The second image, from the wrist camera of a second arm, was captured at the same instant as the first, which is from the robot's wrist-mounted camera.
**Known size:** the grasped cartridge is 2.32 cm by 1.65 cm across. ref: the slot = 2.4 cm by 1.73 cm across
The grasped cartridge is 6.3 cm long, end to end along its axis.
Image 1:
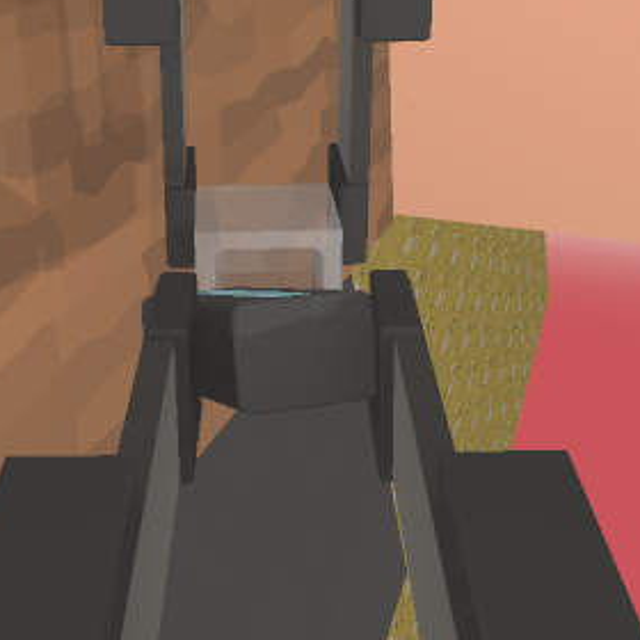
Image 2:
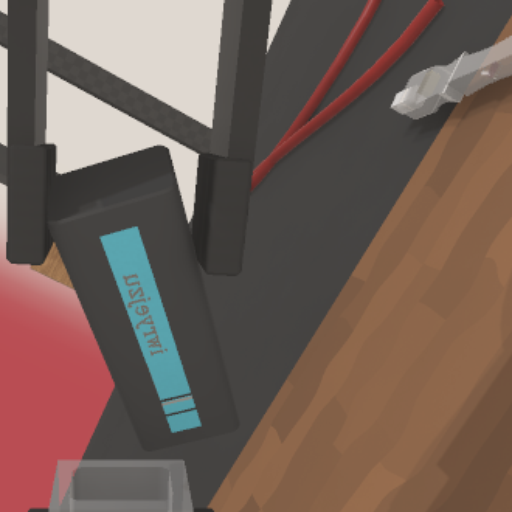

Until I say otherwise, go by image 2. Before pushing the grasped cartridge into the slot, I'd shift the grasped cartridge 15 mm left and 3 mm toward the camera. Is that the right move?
No. Tilt the grasped cartridge's tail end 15° right and 26° away from the camera, pivoting on its tip. Then make that move, and slide it straight in.
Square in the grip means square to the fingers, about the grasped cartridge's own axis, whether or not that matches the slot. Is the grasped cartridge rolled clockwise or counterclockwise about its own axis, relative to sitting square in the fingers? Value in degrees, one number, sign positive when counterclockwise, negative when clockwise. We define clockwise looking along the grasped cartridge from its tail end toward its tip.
4
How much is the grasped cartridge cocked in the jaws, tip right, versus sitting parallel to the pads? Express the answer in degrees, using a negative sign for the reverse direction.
20
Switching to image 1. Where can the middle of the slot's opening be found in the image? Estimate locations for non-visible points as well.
(268, 284)
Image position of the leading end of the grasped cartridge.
(197, 331)
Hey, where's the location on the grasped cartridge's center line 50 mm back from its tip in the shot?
(278, 346)
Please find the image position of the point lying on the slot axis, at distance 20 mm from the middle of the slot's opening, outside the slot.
(274, 329)
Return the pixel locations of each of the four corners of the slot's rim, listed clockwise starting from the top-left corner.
(213, 249), (323, 247), (322, 318), (214, 321)
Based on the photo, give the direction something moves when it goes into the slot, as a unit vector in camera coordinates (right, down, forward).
[-0.05, -0.26, 0.97]
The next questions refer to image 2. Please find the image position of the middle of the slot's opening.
(121, 482)
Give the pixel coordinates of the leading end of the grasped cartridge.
(187, 416)
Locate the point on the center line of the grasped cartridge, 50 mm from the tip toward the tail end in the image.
(128, 244)
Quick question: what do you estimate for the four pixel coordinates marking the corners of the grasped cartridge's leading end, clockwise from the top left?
(138, 404), (228, 382), (239, 430), (144, 452)
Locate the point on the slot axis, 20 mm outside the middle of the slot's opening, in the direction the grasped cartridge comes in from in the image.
(121, 404)
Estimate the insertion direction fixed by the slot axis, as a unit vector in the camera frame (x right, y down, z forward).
[0.00, 0.94, 0.35]
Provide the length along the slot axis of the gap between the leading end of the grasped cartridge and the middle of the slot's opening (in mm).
16 mm
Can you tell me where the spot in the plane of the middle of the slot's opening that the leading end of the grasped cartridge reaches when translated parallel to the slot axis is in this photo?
(184, 478)
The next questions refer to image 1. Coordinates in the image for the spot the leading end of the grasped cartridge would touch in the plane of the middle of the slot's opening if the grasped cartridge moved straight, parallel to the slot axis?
(198, 295)
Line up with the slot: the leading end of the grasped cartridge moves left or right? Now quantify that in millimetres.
right, 16 mm
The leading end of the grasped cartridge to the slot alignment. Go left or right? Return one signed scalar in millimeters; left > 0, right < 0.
-16
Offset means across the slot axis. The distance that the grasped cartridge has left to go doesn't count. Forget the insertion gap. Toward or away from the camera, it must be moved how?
Toward the camera
